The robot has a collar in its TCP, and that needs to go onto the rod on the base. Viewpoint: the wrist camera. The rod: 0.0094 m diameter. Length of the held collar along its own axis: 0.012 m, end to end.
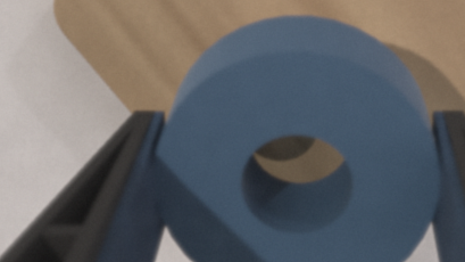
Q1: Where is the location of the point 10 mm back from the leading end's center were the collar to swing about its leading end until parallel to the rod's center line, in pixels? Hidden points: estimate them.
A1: [297, 176]
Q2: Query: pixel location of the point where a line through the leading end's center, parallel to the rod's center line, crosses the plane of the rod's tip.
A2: [299, 137]
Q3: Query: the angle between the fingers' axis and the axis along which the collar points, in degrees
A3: 1
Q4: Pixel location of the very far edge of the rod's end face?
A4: [277, 160]
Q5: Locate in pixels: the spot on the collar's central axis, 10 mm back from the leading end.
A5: [297, 176]
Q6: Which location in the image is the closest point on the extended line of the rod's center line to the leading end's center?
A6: [279, 127]
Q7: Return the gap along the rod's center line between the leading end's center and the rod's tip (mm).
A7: 0.1
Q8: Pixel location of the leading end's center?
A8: [299, 138]
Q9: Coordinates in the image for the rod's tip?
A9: [279, 127]
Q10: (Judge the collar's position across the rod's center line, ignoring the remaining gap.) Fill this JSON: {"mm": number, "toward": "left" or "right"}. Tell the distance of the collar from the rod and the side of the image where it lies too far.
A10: {"mm": 2.6, "toward": "right"}
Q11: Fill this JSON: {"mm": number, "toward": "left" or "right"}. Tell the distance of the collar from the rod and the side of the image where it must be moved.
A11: {"mm": 2.6, "toward": "left"}
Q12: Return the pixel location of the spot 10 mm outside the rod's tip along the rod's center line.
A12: [275, 164]
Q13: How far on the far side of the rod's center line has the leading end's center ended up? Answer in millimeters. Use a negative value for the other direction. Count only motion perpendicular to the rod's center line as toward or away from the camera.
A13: 1.2
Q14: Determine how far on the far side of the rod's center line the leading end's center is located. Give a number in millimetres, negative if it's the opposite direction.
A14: 1.2
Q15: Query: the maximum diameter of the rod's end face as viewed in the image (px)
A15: 76
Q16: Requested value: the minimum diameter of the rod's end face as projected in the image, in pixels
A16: 69
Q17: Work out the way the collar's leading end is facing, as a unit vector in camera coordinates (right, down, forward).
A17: [0.00, -0.42, 0.91]
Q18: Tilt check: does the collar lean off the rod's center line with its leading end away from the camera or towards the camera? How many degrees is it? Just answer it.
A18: 0°
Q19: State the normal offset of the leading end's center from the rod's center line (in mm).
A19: 2.8
